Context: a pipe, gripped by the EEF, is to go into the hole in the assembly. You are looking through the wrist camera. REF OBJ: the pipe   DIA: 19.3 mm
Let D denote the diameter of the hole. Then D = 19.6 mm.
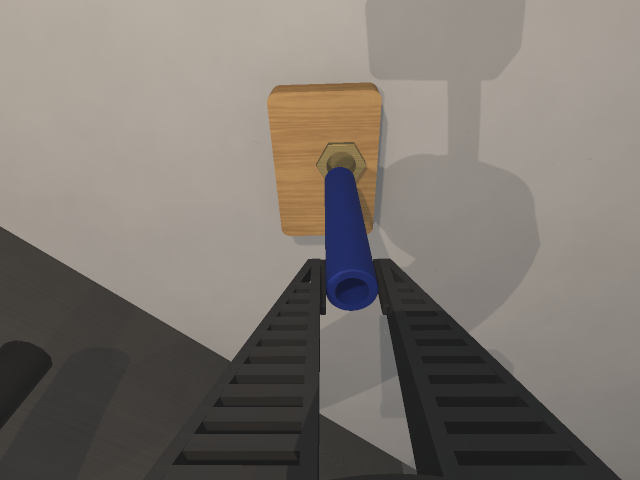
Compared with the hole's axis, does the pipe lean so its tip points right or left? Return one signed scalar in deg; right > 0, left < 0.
-1

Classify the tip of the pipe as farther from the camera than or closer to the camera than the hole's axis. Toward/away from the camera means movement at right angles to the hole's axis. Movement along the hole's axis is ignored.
Farther

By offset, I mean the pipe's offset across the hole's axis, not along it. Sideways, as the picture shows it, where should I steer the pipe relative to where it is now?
Further right

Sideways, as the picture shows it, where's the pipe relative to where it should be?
Too far left

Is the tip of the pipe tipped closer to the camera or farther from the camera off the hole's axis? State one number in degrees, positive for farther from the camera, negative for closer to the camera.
+5

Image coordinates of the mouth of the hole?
(341, 165)

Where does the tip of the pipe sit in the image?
(339, 181)

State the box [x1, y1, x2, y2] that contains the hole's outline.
[326, 151, 355, 179]

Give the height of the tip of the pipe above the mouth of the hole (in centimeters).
1.72

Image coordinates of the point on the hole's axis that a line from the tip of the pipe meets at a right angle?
(341, 177)

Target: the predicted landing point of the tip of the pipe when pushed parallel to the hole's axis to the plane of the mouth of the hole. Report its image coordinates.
(339, 169)

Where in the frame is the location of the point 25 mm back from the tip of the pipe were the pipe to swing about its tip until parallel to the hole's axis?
(340, 201)

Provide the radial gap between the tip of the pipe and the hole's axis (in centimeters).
0.32
